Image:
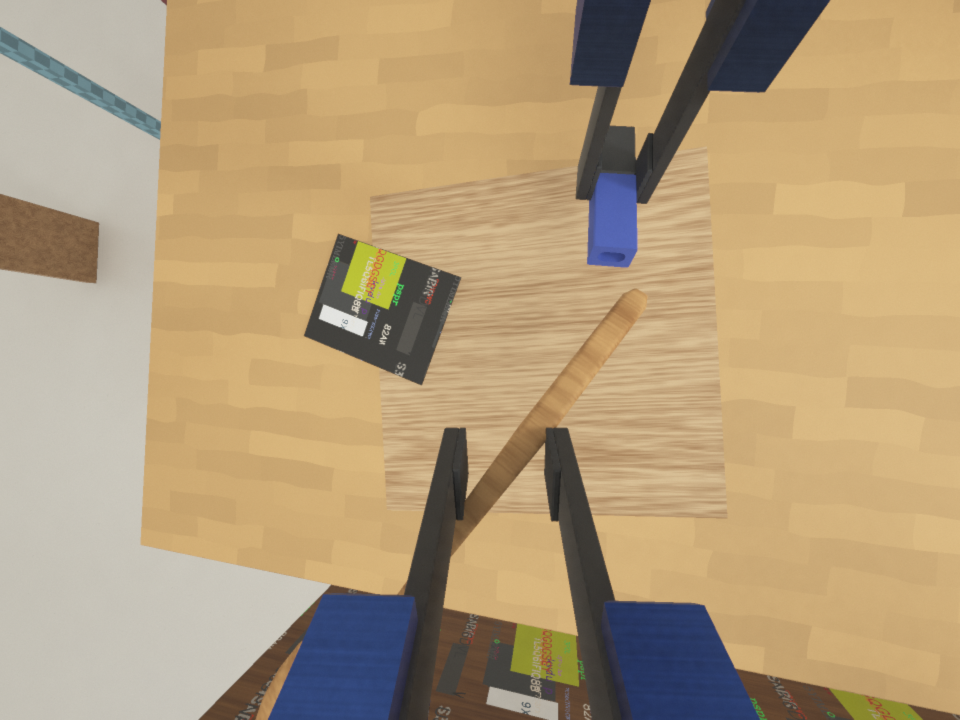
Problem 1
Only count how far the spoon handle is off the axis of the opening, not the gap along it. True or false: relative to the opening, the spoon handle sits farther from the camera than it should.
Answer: False

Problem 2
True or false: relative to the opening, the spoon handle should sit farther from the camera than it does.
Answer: True

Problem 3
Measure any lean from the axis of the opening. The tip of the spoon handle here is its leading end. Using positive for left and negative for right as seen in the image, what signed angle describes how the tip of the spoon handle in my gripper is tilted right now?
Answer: -30°

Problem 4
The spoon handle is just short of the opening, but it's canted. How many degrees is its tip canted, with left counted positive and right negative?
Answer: -30°

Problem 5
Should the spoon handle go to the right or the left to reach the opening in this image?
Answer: The left

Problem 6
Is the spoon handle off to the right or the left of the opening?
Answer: It's off to the right.
